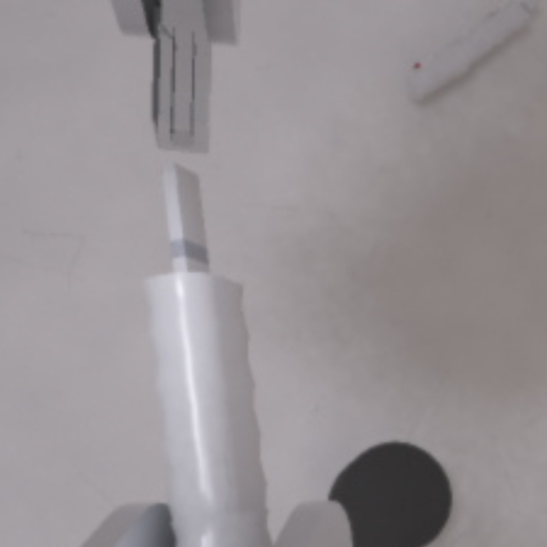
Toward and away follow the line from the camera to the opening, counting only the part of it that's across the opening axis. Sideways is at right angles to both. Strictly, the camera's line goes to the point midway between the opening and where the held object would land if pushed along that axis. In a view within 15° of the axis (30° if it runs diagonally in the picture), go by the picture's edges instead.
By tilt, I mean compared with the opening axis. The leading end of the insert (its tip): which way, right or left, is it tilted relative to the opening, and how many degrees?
Left, 7.7°

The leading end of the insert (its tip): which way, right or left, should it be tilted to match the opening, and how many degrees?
Right, 7.7°

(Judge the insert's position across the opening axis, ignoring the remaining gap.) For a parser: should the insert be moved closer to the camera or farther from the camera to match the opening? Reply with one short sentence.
It should be moved farther from the camera.

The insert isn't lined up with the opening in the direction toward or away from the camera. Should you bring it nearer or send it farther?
Farther

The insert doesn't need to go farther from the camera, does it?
Yes, it does.

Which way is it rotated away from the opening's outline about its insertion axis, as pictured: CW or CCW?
CCW

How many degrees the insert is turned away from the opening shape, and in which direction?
27.2° counterclockwise
